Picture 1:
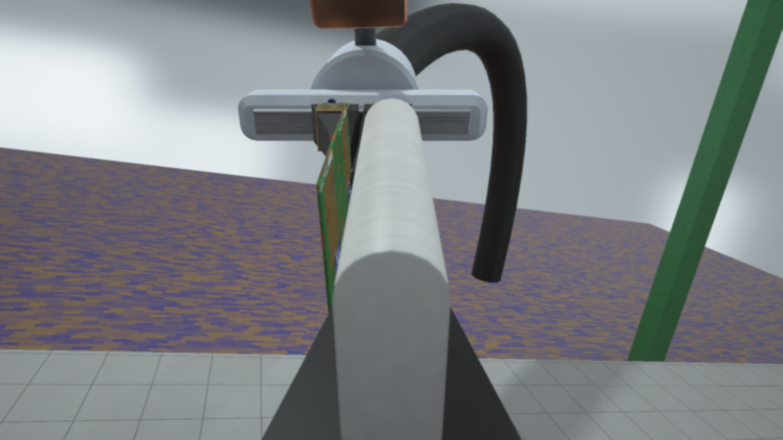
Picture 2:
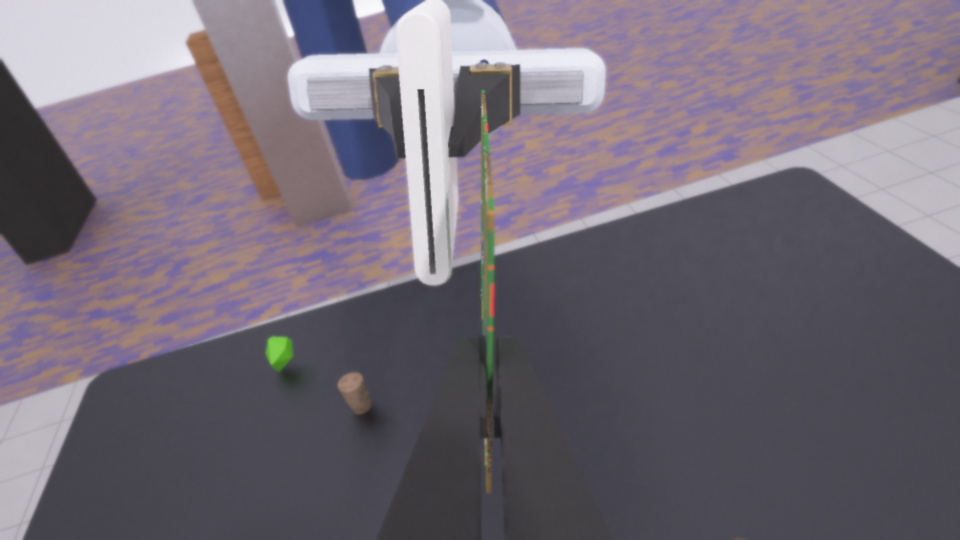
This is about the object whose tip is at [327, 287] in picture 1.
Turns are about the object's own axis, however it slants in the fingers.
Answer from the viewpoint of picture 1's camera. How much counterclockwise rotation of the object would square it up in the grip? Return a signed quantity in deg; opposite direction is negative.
-1.4
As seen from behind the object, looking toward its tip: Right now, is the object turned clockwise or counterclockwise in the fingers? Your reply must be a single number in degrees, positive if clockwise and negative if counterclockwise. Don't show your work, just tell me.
1.4
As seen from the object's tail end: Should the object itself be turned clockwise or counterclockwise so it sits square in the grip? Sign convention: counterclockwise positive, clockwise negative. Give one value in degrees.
1.4
